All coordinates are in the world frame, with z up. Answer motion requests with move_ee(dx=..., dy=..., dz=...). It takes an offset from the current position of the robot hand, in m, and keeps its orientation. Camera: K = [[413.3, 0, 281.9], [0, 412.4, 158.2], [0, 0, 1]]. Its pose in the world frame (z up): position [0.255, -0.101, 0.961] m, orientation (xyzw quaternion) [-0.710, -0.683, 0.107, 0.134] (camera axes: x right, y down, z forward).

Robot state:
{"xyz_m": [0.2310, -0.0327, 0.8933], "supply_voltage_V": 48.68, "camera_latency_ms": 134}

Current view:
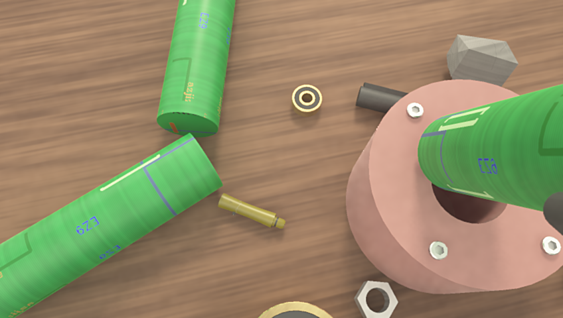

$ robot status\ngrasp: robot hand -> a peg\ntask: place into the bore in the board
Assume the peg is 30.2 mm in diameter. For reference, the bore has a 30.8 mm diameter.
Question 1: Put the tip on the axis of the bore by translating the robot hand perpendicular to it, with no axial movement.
move_ee(dx=0.0116, dy=0.0056, dz=0.0000)

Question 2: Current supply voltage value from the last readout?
48.68 V
